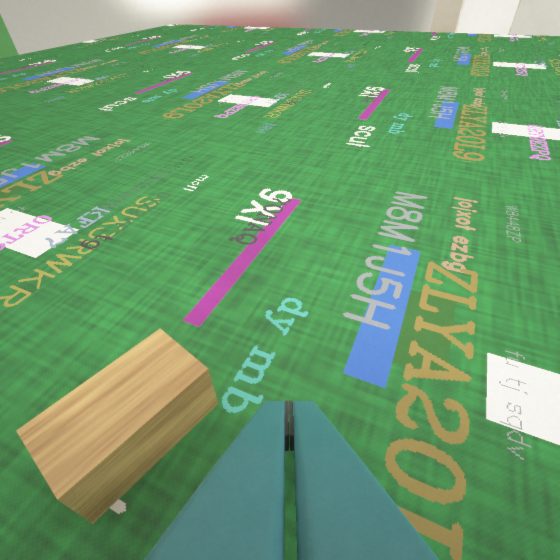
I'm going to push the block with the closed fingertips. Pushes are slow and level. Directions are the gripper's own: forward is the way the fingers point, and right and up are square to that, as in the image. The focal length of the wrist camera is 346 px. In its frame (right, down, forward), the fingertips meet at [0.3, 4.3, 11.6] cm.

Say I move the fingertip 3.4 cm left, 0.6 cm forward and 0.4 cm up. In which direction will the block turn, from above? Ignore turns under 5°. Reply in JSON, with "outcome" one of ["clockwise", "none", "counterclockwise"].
{"outcome": "counterclockwise"}

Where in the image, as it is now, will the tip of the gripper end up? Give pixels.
[192, 388]

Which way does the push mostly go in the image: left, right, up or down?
left

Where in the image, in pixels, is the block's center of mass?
[130, 415]

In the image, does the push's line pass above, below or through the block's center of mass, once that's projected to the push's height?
Above it
